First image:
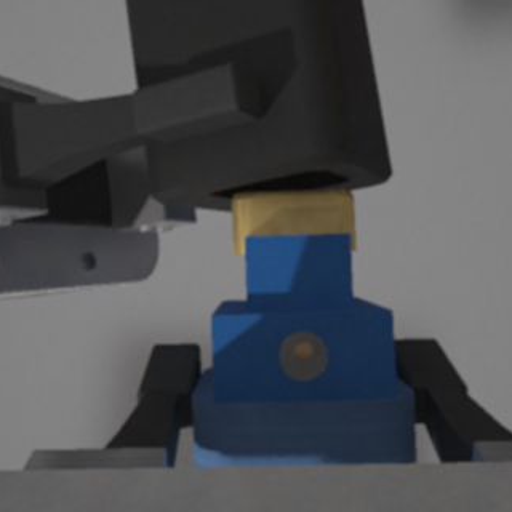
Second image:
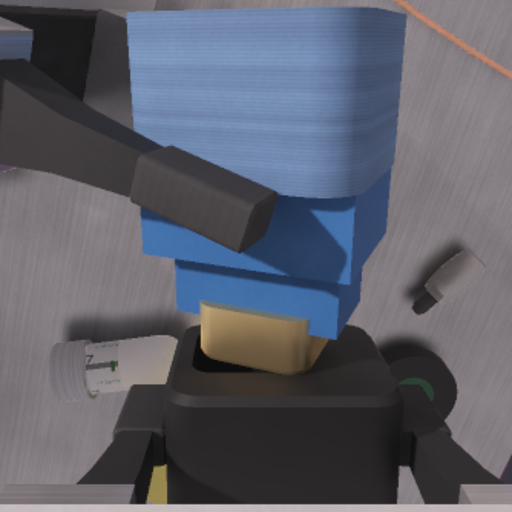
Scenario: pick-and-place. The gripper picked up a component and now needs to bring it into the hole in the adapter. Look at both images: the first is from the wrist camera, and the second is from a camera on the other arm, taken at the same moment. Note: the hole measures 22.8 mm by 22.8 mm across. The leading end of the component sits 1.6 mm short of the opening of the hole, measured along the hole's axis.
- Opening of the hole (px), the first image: [281, 187]
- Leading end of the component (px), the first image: [290, 197]
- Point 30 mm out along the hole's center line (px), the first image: [306, 345]
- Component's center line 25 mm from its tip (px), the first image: [295, 326]
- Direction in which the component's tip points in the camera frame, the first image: [-0.03, -1.00, 0.06]
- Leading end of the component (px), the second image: [269, 342]
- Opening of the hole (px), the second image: [251, 350]
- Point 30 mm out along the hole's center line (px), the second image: [251, 200]
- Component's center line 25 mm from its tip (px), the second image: [271, 221]
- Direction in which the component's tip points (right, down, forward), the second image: [0.00, 0.94, 0.35]
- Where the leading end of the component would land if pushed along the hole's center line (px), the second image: [269, 349]
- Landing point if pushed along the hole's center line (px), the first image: [289, 188]
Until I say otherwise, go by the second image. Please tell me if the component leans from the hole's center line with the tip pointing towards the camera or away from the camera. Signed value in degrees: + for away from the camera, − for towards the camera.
7
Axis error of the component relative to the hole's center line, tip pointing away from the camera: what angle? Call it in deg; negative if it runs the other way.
7
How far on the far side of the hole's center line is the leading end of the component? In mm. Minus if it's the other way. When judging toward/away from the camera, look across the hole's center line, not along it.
0.3
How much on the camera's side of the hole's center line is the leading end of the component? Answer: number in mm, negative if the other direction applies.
-0.3
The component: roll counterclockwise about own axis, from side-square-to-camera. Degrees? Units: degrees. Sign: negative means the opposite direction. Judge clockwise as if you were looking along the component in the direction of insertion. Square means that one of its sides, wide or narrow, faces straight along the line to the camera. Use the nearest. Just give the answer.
-21
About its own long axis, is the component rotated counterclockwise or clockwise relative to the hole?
Clockwise
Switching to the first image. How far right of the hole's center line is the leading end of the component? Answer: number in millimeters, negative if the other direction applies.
1.3
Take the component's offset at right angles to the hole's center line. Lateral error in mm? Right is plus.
1.3 mm
